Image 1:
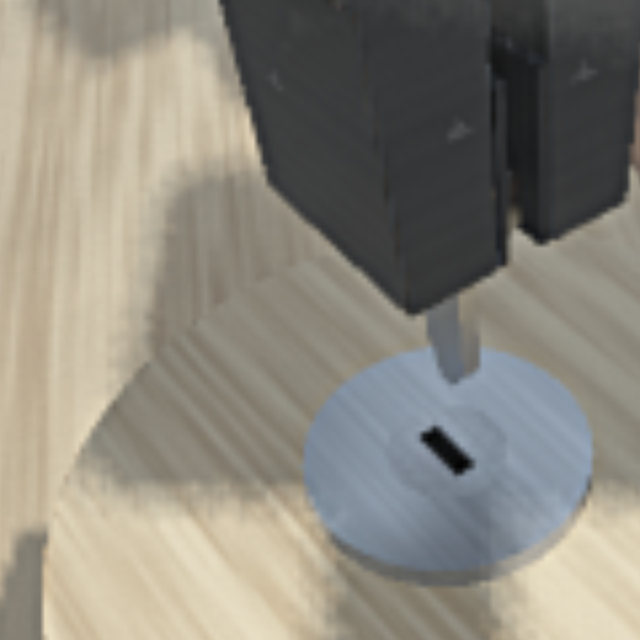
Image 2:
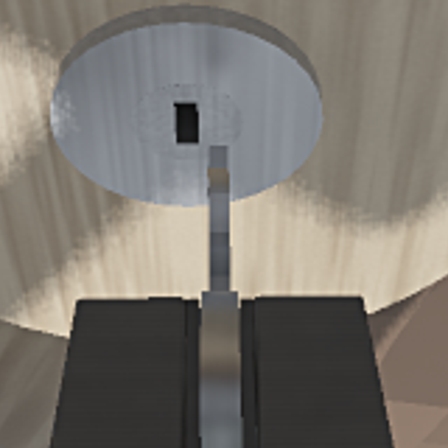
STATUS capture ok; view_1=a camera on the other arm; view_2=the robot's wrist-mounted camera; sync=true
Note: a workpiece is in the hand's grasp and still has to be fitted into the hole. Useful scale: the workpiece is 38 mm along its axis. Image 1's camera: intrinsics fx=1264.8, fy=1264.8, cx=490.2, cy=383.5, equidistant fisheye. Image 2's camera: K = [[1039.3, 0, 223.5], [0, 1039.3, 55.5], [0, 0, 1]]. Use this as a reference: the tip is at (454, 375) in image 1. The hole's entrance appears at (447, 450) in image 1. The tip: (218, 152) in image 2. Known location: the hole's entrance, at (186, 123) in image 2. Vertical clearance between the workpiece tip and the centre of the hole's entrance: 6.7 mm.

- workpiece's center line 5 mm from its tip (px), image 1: (451, 341)
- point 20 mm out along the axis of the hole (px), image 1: (434, 311)
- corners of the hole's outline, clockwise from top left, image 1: (417, 436), (437, 424), (477, 464), (457, 477)
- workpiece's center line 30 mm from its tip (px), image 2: (221, 425)
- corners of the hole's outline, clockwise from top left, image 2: (174, 101), (197, 101), (199, 143), (176, 144)
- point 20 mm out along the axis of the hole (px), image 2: (184, 276)
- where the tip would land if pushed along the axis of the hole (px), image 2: (217, 105)
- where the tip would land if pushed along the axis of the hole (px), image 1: (457, 418)
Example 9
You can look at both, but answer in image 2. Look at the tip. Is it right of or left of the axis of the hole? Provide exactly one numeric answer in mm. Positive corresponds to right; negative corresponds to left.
3.4
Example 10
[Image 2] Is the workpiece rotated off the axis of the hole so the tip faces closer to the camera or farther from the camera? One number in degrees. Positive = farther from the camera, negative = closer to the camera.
0
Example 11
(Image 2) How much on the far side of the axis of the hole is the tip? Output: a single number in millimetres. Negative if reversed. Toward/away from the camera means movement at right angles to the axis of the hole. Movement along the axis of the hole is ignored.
-2.8
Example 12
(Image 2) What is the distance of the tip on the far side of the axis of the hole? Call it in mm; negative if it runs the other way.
-2.8
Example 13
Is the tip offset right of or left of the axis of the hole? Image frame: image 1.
right
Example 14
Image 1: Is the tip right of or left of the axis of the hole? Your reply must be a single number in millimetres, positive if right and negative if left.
1.4
